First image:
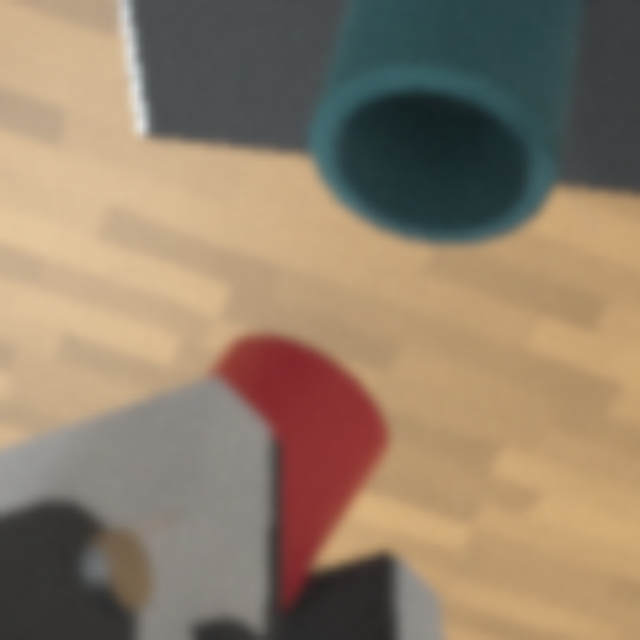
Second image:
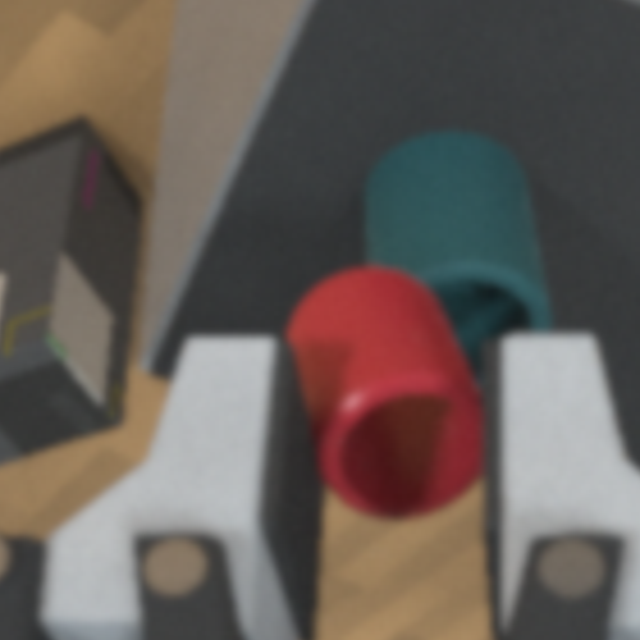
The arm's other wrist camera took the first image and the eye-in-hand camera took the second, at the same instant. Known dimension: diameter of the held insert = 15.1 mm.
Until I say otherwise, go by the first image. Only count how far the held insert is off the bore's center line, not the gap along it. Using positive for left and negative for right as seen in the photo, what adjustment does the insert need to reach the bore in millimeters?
-5 mm
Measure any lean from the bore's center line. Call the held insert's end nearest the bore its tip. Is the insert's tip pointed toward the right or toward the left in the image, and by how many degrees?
Toward the right, 17°
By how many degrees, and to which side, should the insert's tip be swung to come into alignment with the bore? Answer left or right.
17 degrees, left
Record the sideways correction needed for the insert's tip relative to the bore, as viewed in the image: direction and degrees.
Left, 17°
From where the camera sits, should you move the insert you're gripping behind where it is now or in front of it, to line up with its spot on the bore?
In front
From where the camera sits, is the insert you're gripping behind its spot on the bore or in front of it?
Behind
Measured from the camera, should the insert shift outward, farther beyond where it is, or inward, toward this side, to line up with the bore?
Inward
